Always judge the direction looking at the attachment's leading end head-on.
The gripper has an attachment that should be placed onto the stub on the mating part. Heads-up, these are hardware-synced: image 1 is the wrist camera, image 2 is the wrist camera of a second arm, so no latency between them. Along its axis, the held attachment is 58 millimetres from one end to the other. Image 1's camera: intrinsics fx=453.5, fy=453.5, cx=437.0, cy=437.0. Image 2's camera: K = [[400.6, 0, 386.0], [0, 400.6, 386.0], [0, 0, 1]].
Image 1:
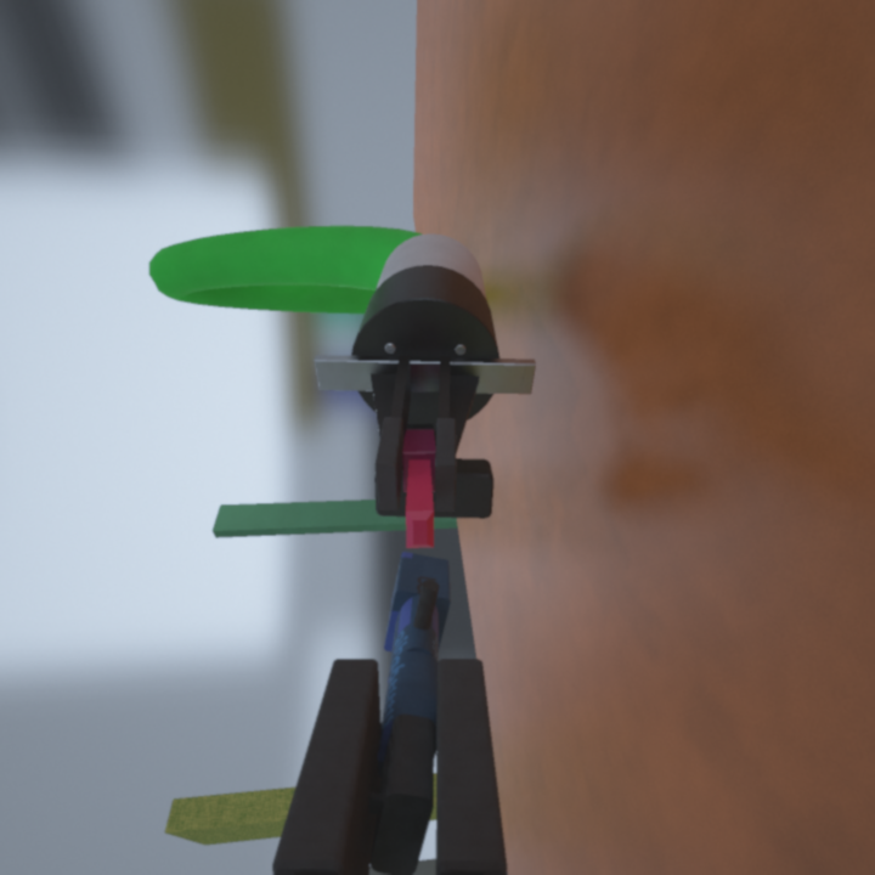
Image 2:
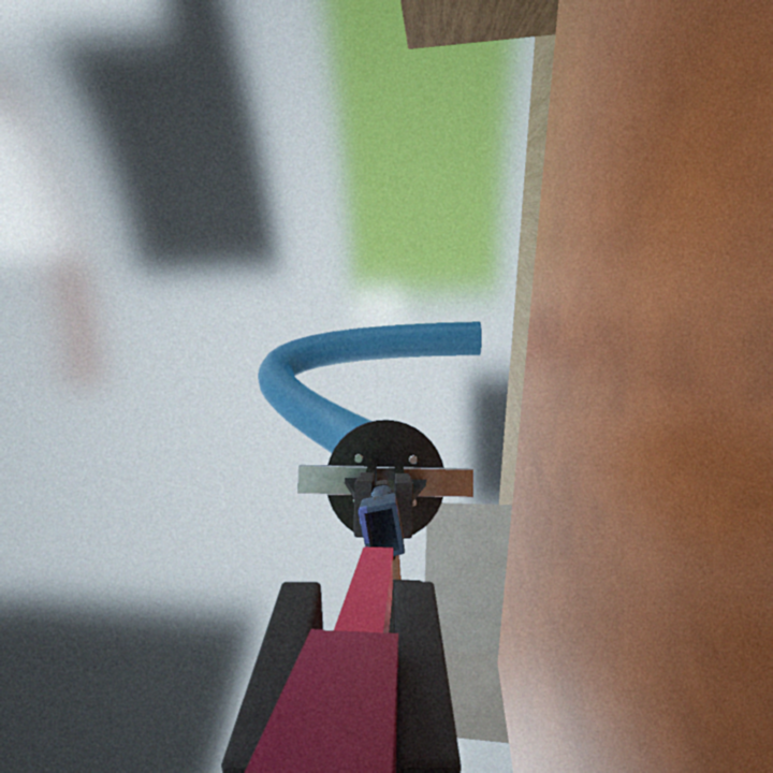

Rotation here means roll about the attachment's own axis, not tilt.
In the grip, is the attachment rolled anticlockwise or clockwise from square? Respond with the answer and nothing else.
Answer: Anticlockwise
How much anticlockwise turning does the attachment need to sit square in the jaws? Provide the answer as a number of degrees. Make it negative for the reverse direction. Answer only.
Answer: -12
